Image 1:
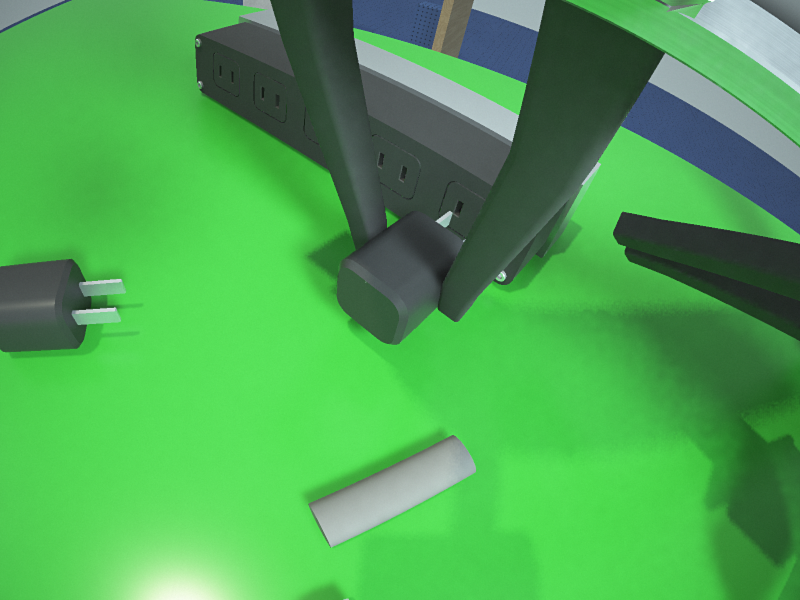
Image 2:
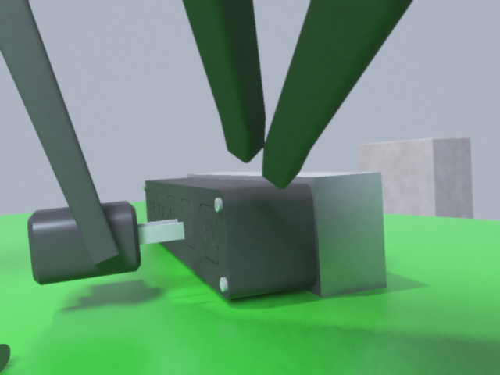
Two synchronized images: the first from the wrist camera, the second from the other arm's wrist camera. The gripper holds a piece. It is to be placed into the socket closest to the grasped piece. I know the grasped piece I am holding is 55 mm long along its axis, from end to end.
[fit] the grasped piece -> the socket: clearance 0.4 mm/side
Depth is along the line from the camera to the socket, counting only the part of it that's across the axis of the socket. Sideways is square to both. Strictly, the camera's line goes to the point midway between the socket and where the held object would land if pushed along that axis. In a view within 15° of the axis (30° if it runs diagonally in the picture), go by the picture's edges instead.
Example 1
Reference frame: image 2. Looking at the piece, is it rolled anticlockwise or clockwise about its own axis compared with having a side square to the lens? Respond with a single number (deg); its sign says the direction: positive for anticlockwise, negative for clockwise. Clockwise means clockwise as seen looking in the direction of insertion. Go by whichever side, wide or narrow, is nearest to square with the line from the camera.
-7
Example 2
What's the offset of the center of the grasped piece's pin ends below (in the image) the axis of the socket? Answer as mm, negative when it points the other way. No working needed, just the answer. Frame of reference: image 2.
-3
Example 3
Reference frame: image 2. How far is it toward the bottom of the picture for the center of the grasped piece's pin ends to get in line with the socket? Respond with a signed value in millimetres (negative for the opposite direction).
3
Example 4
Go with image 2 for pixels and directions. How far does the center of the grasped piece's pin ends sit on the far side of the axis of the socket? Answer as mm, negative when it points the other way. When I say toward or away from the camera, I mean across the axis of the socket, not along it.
-3
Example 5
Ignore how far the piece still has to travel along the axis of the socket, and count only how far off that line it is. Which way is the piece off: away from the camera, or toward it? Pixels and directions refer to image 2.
toward
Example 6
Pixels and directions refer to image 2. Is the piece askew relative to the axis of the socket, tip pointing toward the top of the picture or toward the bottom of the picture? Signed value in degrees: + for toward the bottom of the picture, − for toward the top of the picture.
-1
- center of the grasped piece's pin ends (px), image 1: (463, 226)
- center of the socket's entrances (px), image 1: (470, 217)
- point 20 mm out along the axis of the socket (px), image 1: (443, 239)
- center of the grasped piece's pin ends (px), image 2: (181, 228)
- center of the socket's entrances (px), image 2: (208, 232)
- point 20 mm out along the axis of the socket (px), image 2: (159, 238)
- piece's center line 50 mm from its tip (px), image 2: (46, 245)
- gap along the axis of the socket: 11 mm
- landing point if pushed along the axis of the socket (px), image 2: (209, 225)
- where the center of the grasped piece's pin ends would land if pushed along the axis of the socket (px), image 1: (477, 214)
